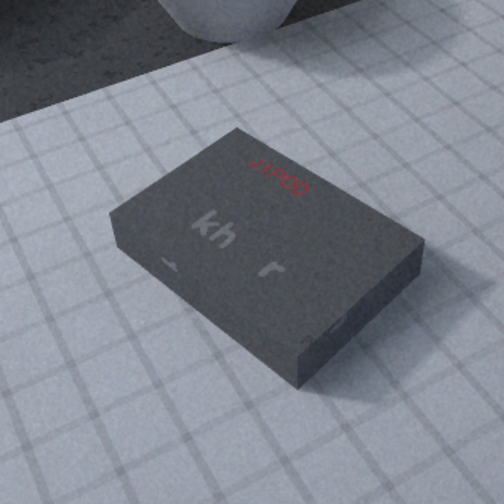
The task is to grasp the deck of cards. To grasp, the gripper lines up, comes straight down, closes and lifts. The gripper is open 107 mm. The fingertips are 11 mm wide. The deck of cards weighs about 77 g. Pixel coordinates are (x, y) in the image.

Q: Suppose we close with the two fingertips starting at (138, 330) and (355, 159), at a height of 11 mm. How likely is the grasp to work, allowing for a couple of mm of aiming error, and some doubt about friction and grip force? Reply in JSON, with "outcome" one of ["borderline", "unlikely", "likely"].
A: {"outcome": "likely"}
